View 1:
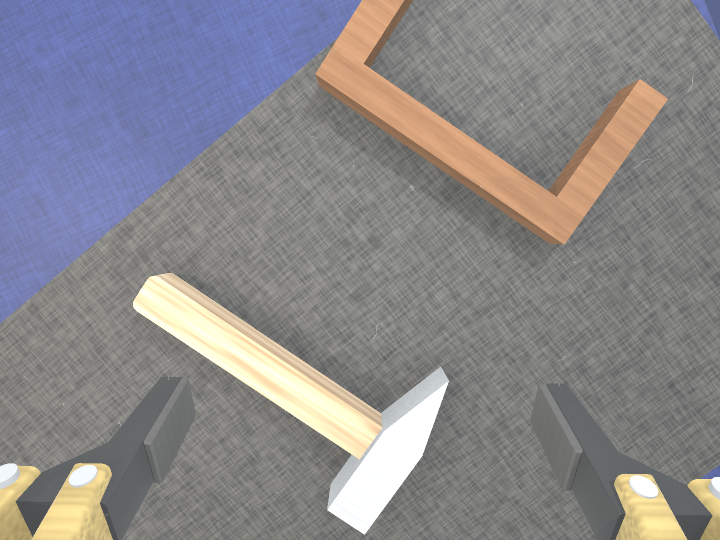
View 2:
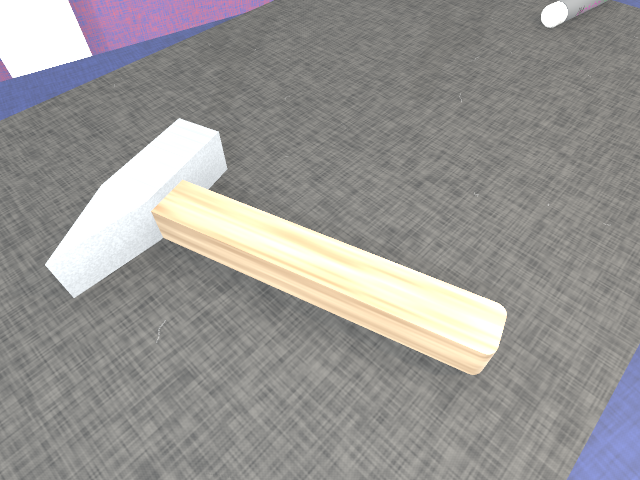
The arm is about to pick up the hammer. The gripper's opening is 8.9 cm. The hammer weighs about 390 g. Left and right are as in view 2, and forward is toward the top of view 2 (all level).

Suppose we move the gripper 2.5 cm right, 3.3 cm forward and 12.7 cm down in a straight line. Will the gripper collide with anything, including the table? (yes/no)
yes
